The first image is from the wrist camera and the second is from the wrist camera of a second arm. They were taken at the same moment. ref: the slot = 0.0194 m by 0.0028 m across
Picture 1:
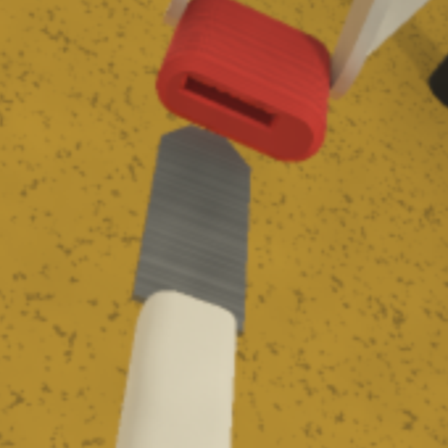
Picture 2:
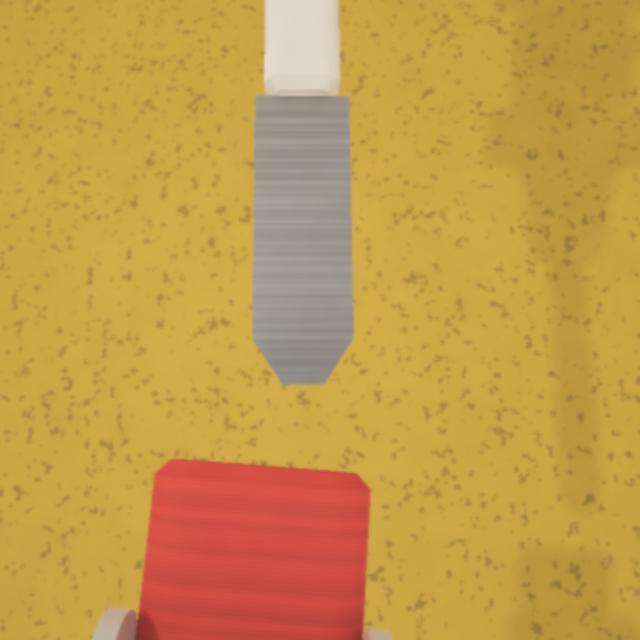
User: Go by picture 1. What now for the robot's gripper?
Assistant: Swing the grasped scraper's tail end 4° to the left, pivoting on its tip. Shift the grasped scraper 2.6 mm to the right. Then push it straight in.
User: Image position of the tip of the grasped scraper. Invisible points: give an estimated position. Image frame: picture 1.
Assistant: [208, 132]
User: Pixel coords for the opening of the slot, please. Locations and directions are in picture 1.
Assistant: [228, 103]
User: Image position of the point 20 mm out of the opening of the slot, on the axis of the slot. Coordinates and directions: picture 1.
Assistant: [216, 152]
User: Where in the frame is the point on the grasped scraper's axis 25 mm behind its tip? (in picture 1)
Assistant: [199, 206]
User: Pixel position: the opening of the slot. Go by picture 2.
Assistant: [281, 468]
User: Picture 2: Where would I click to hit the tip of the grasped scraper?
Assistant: [303, 384]
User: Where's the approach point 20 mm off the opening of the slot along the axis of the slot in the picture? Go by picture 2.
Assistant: [290, 350]
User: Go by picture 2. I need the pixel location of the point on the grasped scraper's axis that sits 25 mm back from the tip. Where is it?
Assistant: [302, 245]
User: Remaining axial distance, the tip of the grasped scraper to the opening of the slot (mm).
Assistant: 14.3 mm
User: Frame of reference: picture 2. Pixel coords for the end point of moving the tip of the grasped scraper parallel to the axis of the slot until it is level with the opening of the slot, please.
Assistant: [296, 469]
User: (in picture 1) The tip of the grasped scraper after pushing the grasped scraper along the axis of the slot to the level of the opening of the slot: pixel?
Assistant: [217, 98]
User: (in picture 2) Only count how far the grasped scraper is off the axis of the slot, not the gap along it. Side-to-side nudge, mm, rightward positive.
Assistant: -2.6 mm
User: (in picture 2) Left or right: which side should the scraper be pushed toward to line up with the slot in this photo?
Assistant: left
